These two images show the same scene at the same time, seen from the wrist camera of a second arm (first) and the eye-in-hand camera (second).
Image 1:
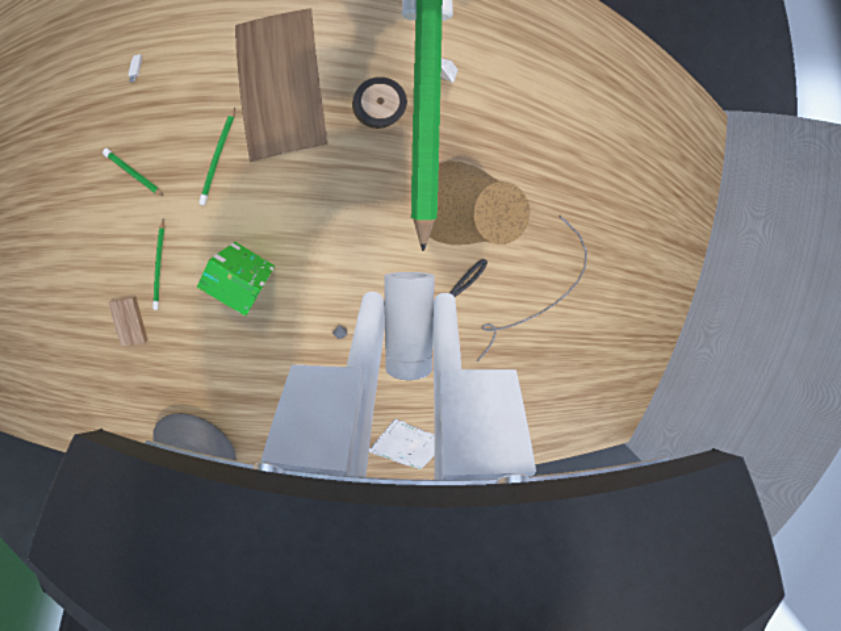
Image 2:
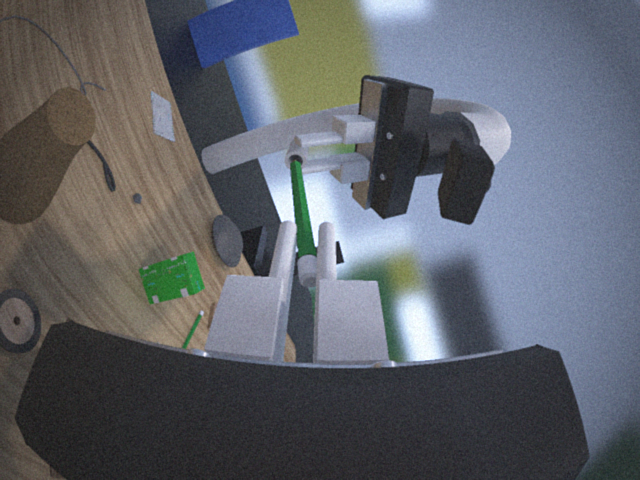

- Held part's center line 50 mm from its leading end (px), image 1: [427, 80]
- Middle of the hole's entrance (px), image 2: [295, 161]

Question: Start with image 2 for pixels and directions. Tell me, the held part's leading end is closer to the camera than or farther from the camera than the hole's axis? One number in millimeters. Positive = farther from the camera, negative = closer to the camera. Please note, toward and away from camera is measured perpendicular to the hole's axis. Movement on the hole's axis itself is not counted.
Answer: -3.9

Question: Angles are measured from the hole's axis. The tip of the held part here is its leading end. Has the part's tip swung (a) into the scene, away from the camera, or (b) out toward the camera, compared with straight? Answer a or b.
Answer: a
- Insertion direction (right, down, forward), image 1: [-0.01, 0.96, 0.28]
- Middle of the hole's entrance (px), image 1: [409, 275]
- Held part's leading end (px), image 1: [423, 250]
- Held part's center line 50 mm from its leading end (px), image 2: [299, 200]
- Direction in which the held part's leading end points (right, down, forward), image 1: [-0.02, 0.90, 0.43]
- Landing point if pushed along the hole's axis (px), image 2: [295, 155]
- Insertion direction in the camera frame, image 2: [0.02, -0.67, 0.74]
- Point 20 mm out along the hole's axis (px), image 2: [292, 174]
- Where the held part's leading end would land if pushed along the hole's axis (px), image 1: [422, 275]
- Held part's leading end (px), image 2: [294, 160]
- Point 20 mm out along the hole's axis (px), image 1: [410, 207]

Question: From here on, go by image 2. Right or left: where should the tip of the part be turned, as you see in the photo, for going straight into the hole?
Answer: right

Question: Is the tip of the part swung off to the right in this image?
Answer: No.
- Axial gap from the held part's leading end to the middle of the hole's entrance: 7.3 mm
